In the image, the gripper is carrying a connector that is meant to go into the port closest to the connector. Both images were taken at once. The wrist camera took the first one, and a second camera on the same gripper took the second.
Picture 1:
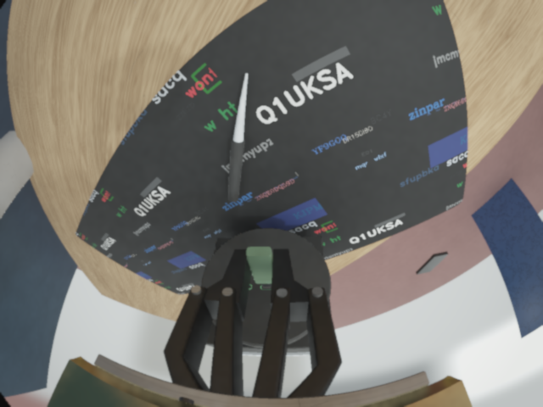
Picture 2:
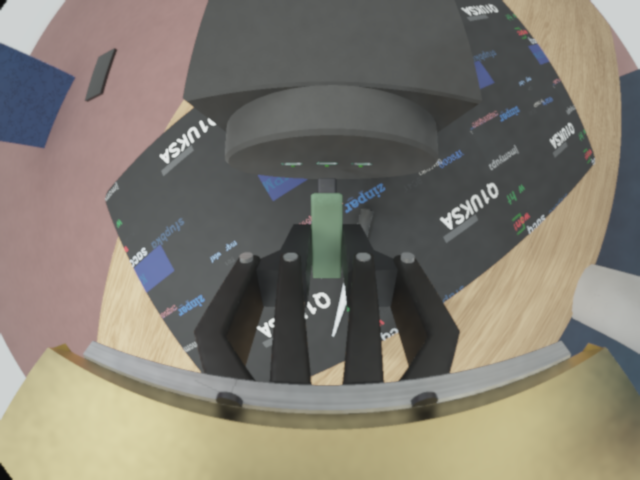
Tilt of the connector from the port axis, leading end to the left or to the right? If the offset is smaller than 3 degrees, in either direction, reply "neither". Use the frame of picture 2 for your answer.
neither

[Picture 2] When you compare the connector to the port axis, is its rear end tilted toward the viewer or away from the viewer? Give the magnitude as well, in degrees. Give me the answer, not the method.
0 degrees
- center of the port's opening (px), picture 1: (267, 287)
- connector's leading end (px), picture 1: (266, 283)
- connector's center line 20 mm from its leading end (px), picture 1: (263, 271)
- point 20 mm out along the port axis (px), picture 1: (264, 276)
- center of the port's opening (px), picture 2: (326, 163)
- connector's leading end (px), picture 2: (326, 178)
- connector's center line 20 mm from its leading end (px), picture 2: (326, 223)
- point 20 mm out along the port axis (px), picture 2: (326, 207)
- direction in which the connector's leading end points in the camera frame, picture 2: [0.00, -1.00, -0.10]
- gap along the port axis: 6.9 mm
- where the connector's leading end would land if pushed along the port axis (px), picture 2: (326, 163)
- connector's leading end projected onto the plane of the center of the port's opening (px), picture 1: (267, 287)
